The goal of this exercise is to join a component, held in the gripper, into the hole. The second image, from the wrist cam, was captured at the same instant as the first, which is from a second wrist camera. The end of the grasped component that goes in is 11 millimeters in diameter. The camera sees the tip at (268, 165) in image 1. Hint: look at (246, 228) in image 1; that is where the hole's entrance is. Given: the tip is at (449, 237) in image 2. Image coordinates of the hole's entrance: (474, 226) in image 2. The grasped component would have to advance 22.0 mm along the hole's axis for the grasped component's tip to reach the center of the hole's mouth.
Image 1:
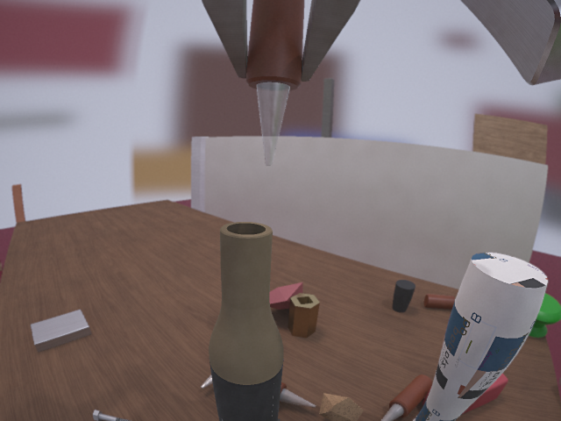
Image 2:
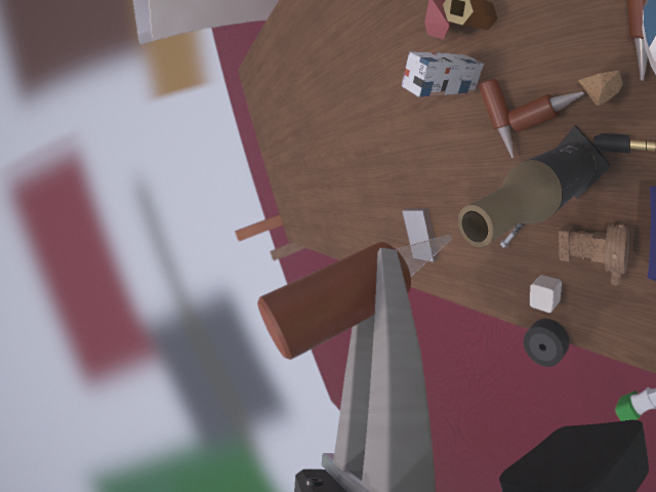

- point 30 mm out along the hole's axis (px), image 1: (249, 139)
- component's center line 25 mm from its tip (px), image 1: (273, 89)
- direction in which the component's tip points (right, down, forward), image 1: [-0.05, 0.97, 0.22]
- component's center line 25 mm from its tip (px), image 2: (395, 267)
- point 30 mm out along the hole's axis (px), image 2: (424, 255)
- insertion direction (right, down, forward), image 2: [0.85, -0.36, 0.38]
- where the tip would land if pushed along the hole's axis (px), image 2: (483, 217)
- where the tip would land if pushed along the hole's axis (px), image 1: (265, 229)
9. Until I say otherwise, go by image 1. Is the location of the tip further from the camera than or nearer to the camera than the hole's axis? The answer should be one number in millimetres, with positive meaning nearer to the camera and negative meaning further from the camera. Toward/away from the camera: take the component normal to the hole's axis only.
1
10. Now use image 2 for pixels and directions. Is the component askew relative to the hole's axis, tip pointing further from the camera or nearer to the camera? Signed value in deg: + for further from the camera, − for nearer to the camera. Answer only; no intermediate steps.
0
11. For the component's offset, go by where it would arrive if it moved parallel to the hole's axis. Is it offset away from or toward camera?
Toward
